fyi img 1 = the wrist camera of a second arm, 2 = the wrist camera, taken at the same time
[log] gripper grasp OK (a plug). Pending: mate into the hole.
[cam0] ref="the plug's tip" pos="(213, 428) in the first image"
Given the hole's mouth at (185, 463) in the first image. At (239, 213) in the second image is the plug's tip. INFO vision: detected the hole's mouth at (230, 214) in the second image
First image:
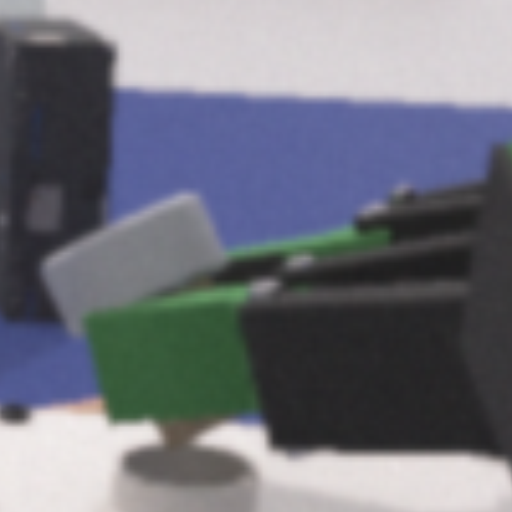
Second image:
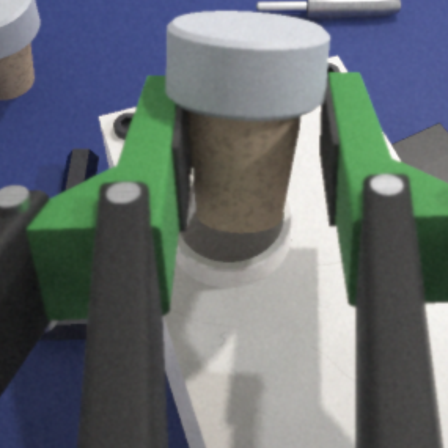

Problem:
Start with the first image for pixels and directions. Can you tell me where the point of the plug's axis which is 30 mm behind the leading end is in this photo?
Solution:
(133, 261)

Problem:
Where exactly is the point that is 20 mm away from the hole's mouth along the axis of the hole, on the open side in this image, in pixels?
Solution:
(192, 345)

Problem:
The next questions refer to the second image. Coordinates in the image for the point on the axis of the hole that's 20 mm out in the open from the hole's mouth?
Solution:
(230, 153)

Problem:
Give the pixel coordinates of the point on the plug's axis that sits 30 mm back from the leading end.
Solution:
(247, 58)

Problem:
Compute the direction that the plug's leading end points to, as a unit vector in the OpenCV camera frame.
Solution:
[-0.08, 0.95, 0.30]

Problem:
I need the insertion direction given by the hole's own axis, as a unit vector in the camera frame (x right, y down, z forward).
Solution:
[-0.09, 0.64, 0.77]

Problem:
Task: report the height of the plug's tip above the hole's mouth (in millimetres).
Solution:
6.2 mm

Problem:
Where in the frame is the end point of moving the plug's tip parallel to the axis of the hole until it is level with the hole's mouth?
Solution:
(239, 231)

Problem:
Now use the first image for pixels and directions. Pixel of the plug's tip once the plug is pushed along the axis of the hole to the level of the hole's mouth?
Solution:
(211, 465)

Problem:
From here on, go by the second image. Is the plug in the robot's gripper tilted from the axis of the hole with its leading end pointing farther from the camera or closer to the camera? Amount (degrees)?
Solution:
closer, 33 degrees

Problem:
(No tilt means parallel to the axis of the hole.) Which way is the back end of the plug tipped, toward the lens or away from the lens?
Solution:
Away from the lens

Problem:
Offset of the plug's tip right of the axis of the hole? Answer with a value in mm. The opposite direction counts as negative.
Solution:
1.7

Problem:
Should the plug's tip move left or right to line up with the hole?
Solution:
left

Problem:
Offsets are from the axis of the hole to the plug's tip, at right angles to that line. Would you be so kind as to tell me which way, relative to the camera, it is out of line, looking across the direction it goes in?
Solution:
Toward the camera

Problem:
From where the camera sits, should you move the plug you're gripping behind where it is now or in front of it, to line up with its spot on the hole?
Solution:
Behind

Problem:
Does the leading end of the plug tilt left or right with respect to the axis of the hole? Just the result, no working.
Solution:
left

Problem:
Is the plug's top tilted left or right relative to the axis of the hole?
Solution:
right
